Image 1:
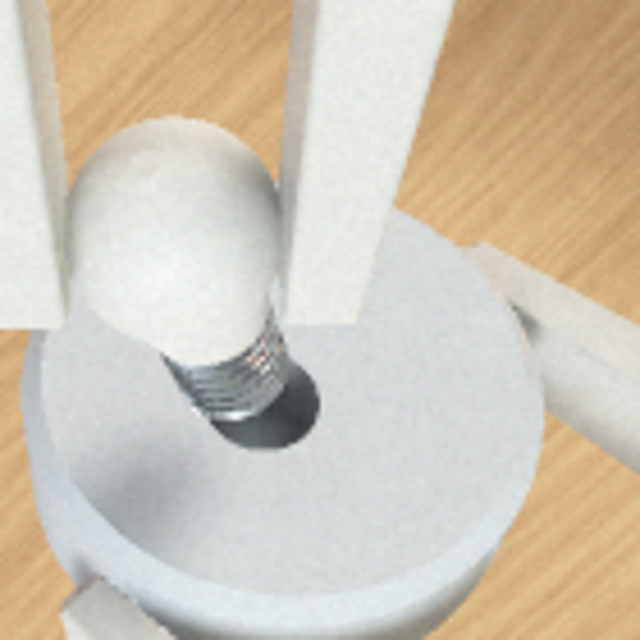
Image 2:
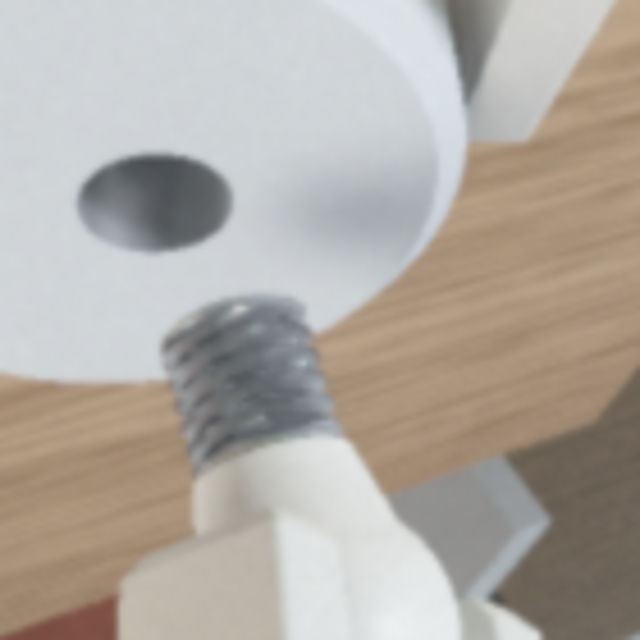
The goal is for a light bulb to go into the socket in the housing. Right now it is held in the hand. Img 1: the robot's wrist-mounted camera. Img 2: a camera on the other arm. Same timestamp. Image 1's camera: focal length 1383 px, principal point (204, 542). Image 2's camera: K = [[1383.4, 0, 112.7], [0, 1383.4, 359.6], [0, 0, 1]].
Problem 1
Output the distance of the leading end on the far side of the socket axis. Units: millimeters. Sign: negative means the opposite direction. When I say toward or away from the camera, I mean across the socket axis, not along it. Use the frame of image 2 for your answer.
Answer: 0.4
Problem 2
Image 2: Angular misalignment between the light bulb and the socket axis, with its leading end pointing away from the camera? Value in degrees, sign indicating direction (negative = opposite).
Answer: -10
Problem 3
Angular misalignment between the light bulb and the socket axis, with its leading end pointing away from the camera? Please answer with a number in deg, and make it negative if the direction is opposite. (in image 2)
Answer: -10
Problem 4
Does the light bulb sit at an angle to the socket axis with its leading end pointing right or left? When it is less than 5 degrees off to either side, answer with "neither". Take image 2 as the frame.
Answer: Left
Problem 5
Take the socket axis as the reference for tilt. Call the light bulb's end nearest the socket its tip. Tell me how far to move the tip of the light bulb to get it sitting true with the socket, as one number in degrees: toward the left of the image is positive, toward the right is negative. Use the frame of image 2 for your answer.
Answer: -13°
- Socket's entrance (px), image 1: (261, 400)
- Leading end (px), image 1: (233, 371)
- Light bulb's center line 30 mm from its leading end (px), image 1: (157, 195)
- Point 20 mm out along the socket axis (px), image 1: (278, 292)
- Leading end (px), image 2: (230, 326)
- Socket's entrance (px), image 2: (155, 205)
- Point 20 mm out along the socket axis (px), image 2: (158, 415)
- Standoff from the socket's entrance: 12.0 mm
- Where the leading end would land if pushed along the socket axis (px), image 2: (224, 205)
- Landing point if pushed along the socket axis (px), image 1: (226, 431)
